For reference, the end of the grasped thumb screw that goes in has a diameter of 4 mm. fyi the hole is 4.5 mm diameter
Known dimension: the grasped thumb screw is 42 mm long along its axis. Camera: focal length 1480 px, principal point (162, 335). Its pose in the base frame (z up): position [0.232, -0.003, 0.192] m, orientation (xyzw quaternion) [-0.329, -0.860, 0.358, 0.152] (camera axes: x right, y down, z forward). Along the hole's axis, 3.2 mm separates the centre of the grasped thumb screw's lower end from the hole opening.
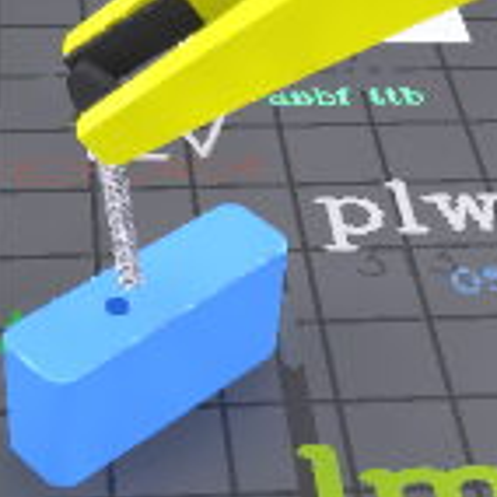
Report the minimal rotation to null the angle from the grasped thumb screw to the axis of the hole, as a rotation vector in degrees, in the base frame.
[-3, -7, 0]
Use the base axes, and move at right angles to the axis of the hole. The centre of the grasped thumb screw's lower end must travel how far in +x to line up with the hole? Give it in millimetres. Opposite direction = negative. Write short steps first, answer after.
Move right ≈ -2.0 mm, along [-0.74, 0.67, 0.00]
Move away from the camera ≈ -2.3 mm, along [-0.67, -0.74, 0.00]
x: -2.0 × -0.74 + -2.3 × -0.67 = 3.0 mm
Answer: +3.0
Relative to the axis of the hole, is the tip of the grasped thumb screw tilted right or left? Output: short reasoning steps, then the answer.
Tip at (130, 282)
30 mm back along its center line: (108, 140)
If it were straight, that would be at (133, 133)
The difference has a component of 25.0 px left
At about 6.67 px/mm, that's 25.0 / 6.67 = 3.7 mm
Its upper end leans asin(3.7 / 30) = 7° that way, so its tip points right
Answer: right
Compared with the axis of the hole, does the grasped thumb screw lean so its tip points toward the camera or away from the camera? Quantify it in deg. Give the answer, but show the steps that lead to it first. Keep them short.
If it were straight, the grasped thumb screw would be seen about 48° from end-on
It's seen about 45° from end-on
Its upper end leans 48 - 45 = 3° toward the camera, so its tip points away from the camera
Answer: away, 3 deg
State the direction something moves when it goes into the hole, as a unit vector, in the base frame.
[0.00, 0.00, -1.00]
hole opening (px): (118, 305)
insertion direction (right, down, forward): [-0.03, 0.72, 0.70]
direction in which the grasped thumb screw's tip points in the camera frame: [0.10, 0.68, 0.73]
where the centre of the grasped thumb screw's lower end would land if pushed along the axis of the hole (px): (130, 296)
